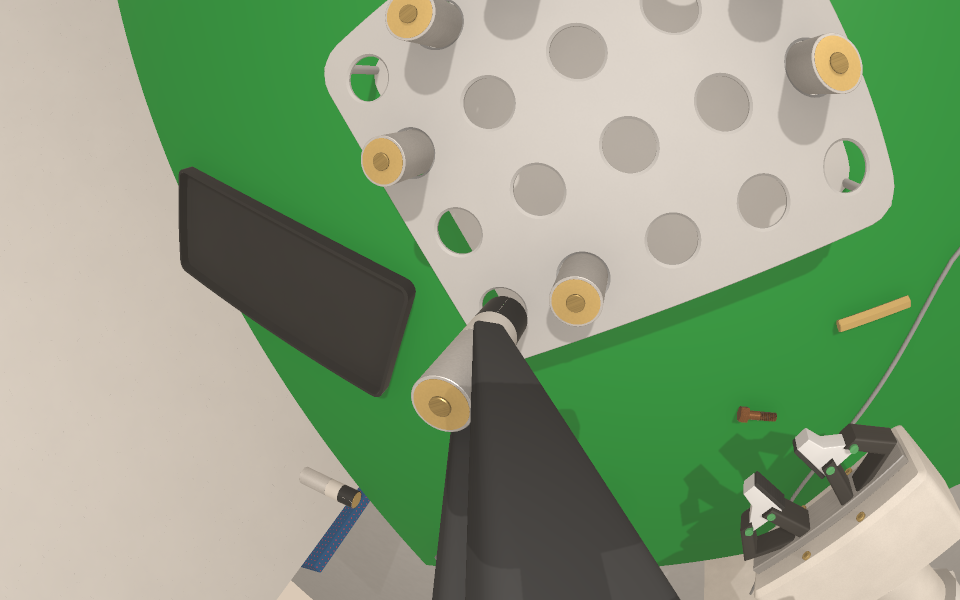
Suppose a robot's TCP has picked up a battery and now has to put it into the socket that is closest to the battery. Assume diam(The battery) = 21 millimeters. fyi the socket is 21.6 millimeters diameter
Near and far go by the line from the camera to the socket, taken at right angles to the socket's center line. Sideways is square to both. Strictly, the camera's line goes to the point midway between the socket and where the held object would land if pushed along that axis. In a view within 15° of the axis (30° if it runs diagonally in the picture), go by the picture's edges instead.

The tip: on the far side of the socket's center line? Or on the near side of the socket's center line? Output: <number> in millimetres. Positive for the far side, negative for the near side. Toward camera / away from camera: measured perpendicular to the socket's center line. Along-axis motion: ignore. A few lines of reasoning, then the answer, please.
Tip at (504, 317), socket at (502, 310)
Gap along the axis ≈ 9.2 mm
Pushed straight in, it lands at (510, 308)
Its miss has a component of 5.3 px to the near side
Scale that way ≈ 1.83 px/mm
Offset = 5.3 / 1.83 = 2.9 mm
=> -2.9
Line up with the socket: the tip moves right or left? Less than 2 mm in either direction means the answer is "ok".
Left
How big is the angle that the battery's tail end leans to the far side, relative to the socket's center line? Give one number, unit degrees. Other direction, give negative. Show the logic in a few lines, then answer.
If it were straight, the battery would be seen about 33° from end-on
It's seen about 28° from end-on
Its tail end leans 33 - 28 = 5° to the near side, so its tip points to the far side
=> -5
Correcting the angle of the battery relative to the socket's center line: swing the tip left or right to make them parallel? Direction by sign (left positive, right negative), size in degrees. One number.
2
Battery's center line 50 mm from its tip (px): (464, 373)
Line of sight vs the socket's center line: 32 deg
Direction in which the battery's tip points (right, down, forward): [0.33, -0.35, 0.88]
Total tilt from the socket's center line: 5 deg
